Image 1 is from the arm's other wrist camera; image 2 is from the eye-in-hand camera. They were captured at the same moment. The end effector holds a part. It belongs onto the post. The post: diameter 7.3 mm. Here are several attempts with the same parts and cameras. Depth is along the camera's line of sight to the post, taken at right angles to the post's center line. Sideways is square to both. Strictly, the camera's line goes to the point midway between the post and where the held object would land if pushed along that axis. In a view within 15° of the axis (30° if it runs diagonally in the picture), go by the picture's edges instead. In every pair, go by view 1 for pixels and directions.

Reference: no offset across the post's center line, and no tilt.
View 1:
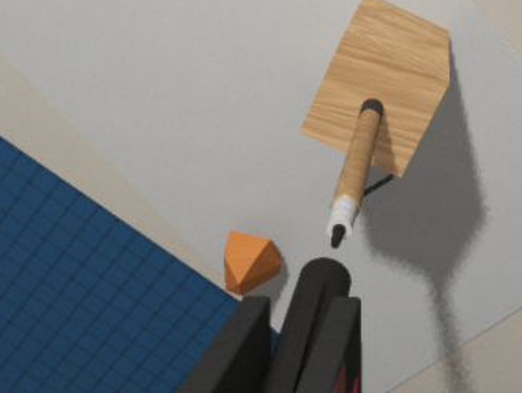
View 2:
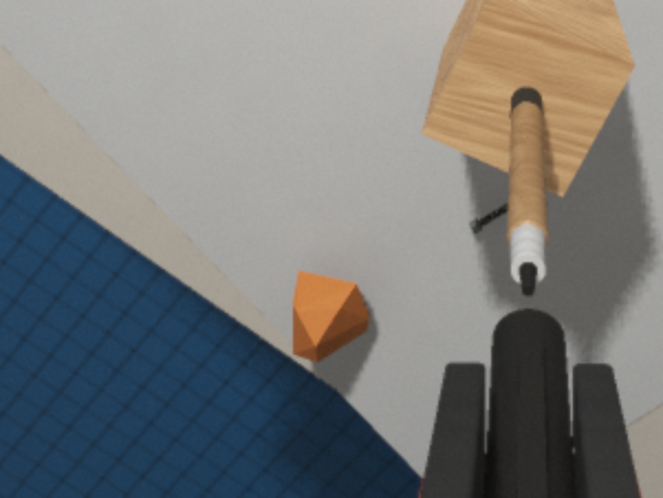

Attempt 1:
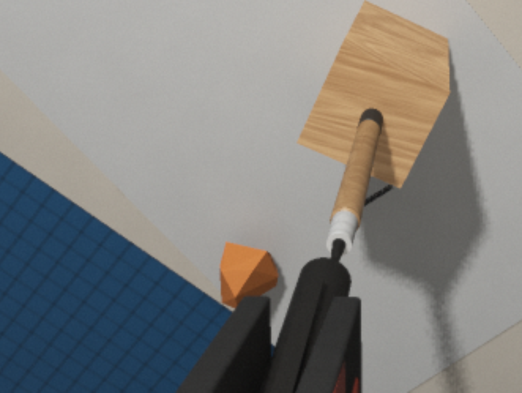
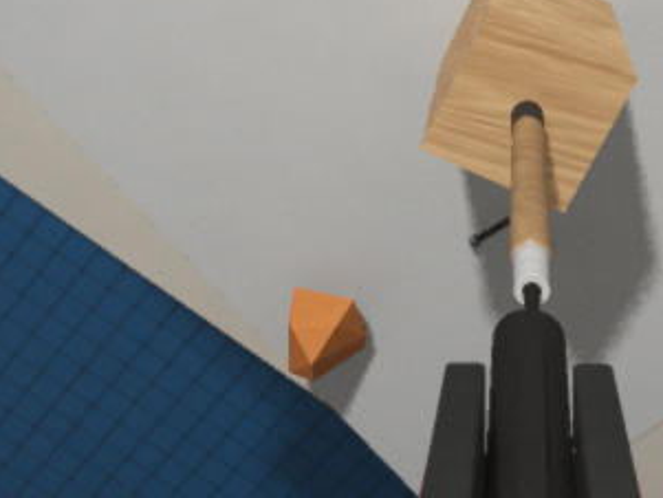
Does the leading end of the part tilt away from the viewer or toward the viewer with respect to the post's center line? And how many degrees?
1 degree toward
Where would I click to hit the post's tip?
(334, 260)
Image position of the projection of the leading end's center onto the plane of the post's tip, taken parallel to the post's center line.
(331, 256)

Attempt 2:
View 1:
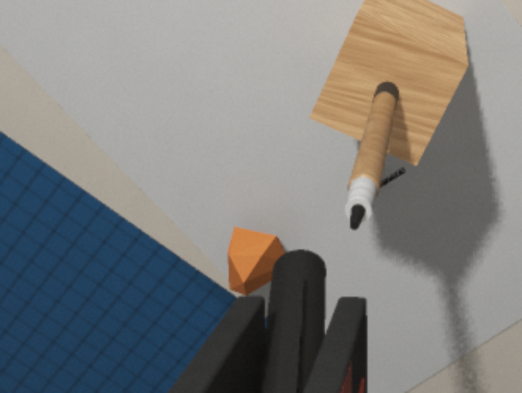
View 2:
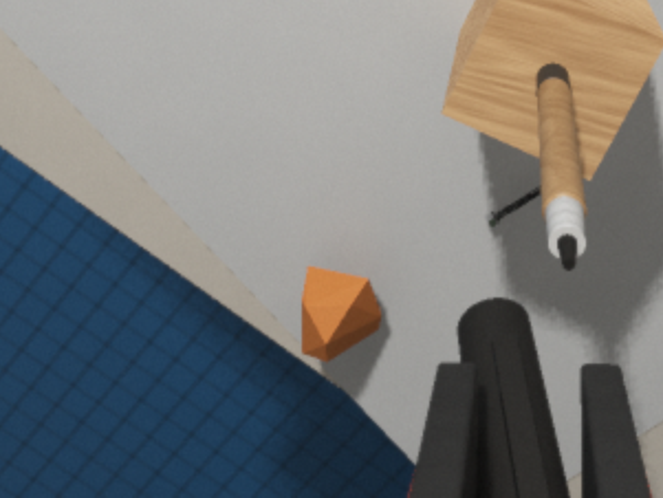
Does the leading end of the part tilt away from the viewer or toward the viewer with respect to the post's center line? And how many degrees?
5 degrees toward
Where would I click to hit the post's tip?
(354, 225)
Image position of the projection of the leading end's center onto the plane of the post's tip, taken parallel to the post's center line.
(303, 259)

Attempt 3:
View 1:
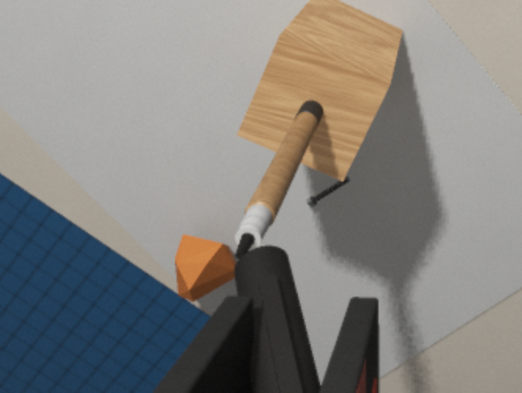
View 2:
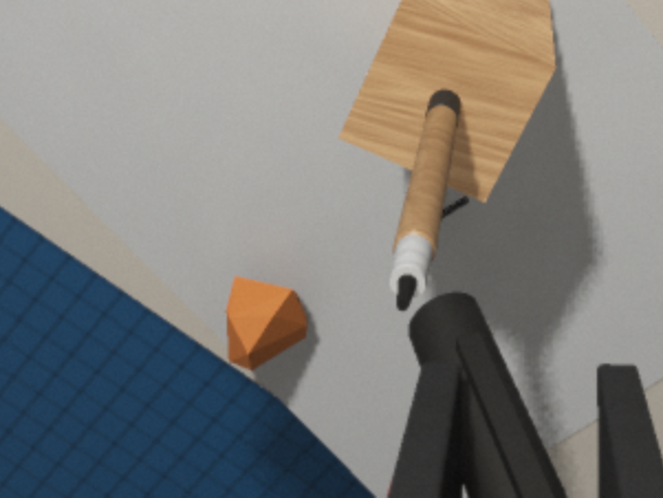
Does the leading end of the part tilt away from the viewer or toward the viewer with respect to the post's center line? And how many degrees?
2 degrees toward
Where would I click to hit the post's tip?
(239, 255)
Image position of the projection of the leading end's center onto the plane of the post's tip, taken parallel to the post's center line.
(270, 243)
